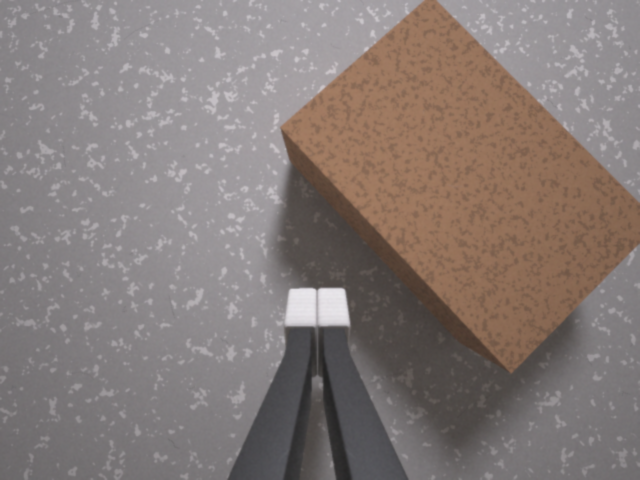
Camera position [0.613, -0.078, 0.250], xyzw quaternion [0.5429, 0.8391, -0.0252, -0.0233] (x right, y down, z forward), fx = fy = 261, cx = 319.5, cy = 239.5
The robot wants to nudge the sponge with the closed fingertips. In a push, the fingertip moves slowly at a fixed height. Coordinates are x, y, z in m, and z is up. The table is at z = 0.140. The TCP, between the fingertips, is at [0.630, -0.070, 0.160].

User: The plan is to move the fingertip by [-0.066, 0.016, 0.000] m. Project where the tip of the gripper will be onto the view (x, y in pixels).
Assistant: [432, 160]

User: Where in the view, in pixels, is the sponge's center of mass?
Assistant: [446, 187]

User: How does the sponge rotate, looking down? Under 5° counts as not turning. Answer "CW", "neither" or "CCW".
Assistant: CW
